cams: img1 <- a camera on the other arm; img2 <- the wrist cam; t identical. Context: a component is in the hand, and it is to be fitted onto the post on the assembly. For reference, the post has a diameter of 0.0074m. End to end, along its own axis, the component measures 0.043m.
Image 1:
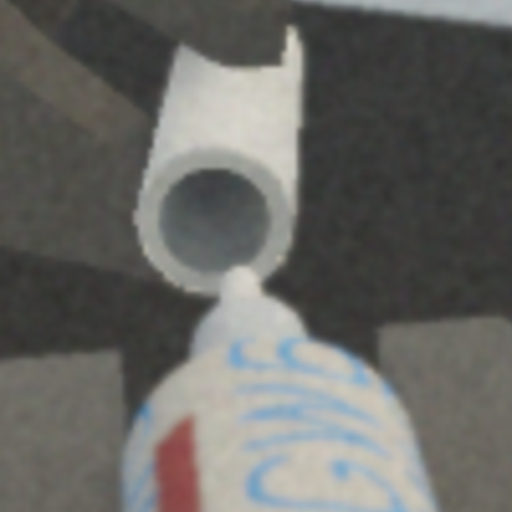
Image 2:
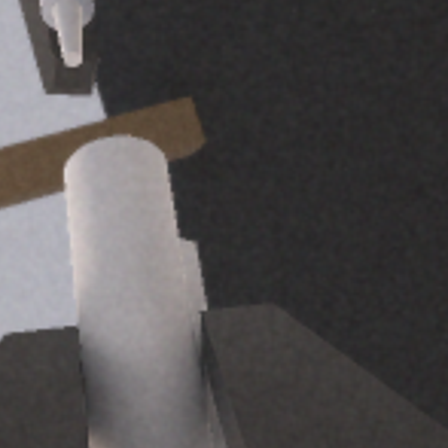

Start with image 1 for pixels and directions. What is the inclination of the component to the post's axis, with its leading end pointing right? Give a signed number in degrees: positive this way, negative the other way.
-6
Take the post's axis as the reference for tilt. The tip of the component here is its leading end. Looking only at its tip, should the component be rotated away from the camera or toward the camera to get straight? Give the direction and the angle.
Away from the camera, 2°
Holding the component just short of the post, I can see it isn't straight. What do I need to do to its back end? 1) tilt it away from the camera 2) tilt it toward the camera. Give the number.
2
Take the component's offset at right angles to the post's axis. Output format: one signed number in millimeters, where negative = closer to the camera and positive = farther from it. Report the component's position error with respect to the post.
3.1
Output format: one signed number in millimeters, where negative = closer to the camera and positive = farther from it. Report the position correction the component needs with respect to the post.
-3.1
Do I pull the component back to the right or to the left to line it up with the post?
right
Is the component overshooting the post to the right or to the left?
left
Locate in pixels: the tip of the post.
(239, 283)
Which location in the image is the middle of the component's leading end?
(214, 221)
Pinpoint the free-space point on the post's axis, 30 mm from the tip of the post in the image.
(214, 131)
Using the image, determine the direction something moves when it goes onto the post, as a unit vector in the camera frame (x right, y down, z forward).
[0.08, 0.22, -0.97]
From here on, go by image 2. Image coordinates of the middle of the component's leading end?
(115, 168)
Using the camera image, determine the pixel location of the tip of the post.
(73, 59)
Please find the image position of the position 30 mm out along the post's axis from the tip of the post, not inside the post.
(92, 243)
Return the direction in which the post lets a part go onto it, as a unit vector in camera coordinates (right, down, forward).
[-0.12, -0.63, 0.77]
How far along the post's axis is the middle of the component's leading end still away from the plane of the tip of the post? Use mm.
19.4 mm
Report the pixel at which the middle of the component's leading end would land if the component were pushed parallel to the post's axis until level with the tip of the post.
(100, 56)
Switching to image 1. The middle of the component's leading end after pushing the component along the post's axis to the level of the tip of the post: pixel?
(231, 332)
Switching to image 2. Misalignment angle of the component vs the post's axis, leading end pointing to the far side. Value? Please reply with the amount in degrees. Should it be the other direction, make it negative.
-6
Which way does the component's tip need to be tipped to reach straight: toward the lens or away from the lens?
Away from the lens, by 6°.
